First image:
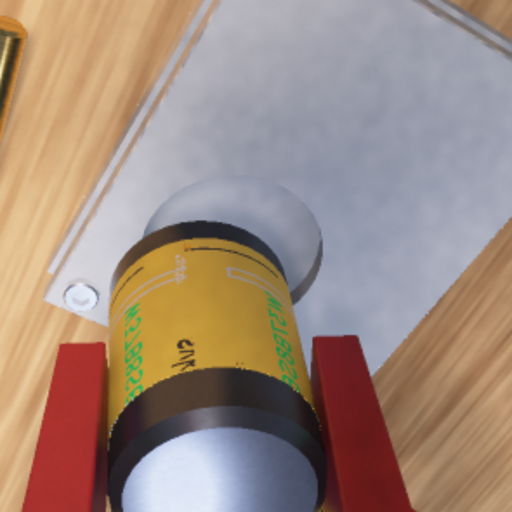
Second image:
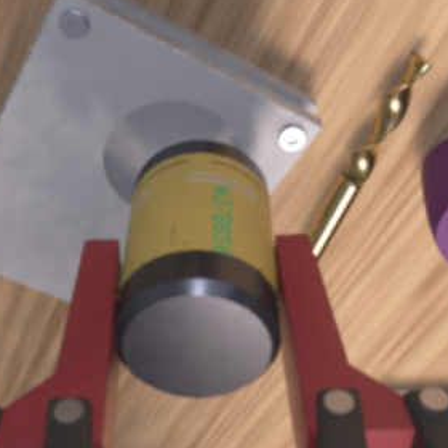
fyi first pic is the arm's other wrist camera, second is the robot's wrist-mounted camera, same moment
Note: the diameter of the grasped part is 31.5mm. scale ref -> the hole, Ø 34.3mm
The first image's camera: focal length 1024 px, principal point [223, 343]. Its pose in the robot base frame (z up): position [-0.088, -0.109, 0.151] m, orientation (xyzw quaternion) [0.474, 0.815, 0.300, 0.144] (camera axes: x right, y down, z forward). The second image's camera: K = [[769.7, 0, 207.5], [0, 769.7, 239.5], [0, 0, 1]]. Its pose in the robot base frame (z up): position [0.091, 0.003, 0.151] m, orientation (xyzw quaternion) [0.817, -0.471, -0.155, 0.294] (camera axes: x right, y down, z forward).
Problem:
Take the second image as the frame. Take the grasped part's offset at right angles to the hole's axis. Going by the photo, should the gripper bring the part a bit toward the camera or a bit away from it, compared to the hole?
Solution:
A bit toward the camera, 0.7 mm.

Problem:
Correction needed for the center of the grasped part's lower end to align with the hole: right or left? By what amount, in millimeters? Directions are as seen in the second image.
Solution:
left, 6.7 mm

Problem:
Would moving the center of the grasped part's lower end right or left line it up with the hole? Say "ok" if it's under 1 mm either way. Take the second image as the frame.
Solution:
left

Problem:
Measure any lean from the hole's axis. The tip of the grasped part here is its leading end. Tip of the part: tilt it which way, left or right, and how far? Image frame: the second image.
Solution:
1.9° to the left

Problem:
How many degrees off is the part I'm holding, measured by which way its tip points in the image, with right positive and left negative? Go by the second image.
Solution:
1.9°
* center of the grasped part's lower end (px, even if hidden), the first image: [197, 290]
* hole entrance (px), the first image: [231, 255]
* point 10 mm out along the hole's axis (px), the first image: [234, 286]
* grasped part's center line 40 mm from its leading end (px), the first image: [215, 449]
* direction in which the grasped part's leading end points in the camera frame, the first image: [-0.08, -0.63, 0.78]
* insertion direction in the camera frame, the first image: [-0.05, -0.63, 0.78]
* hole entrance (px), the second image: [173, 162]
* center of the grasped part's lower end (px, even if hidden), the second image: [201, 192]
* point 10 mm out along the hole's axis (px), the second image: [172, 186]
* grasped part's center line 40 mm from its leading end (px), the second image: [197, 312]
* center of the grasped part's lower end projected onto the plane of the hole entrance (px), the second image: [200, 165]
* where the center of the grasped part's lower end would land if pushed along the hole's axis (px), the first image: [195, 253]
